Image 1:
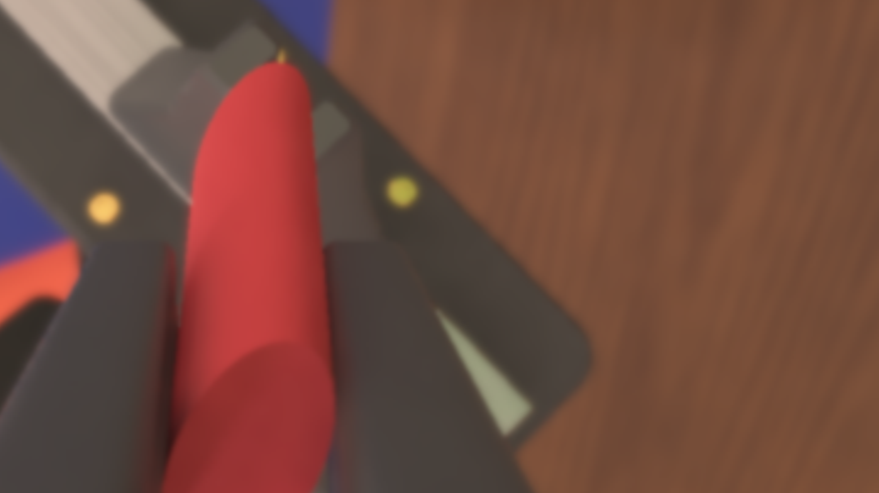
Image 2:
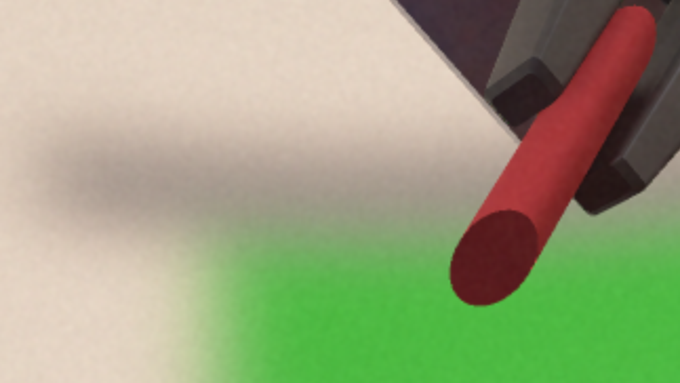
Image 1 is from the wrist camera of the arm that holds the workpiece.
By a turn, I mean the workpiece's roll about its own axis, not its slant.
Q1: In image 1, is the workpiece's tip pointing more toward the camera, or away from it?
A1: away
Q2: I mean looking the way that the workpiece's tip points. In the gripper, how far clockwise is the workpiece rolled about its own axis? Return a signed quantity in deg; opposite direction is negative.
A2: +19
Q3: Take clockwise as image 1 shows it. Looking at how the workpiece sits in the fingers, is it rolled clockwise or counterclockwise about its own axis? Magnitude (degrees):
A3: 19 degrees clockwise
